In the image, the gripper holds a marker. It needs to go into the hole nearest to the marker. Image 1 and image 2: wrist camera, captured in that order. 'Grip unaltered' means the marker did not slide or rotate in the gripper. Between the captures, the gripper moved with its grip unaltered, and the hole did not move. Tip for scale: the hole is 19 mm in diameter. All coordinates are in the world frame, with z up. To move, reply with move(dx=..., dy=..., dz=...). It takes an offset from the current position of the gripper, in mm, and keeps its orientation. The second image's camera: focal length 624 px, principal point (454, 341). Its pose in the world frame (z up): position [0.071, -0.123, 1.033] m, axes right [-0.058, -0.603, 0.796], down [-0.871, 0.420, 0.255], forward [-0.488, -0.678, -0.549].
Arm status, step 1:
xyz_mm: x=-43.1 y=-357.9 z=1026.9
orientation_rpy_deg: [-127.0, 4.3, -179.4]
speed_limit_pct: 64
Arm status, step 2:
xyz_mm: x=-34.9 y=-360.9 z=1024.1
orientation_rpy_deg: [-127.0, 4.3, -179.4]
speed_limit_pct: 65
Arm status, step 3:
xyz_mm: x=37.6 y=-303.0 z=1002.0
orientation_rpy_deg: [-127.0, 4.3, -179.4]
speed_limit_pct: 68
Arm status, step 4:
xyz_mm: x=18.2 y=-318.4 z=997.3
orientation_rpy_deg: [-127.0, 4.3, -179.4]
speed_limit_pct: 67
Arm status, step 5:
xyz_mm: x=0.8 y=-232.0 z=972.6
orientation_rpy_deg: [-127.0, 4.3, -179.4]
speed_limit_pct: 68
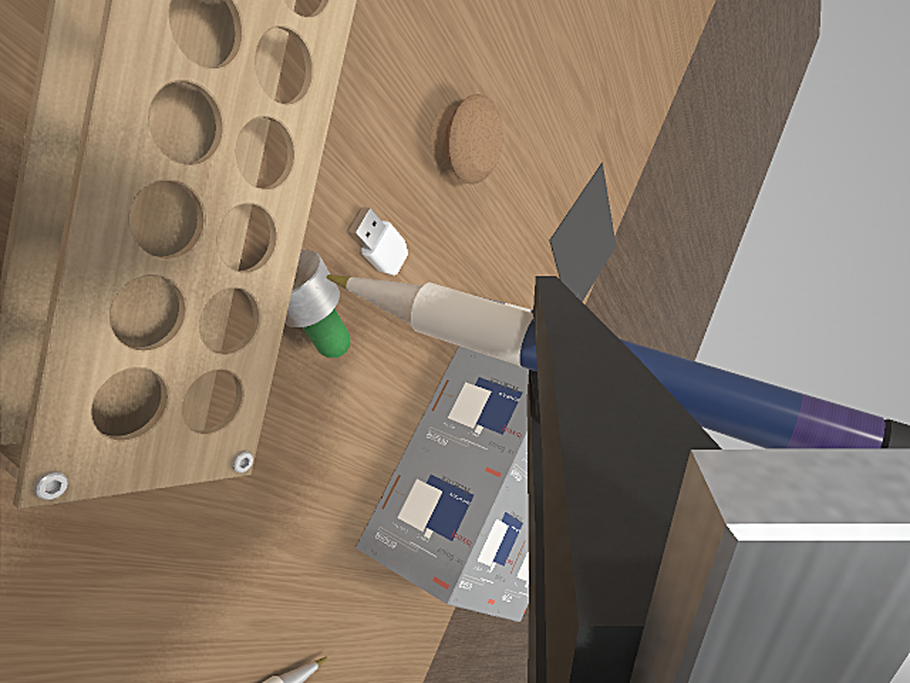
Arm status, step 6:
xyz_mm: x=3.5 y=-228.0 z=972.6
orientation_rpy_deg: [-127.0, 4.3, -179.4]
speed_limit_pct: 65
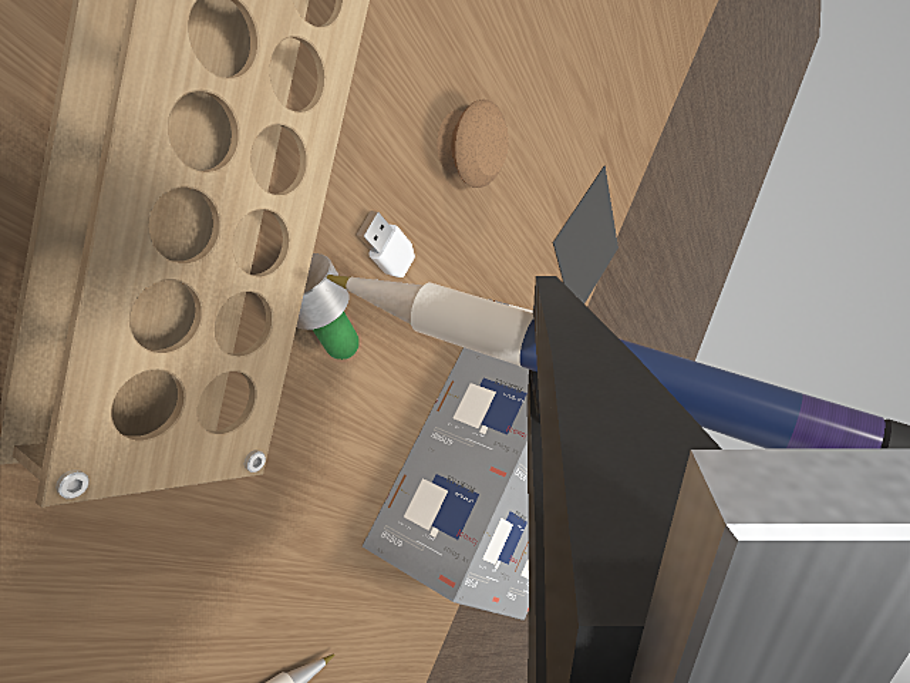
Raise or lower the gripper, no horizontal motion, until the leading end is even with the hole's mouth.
move(dx=0.0, dy=0.0, dz=-30.8)
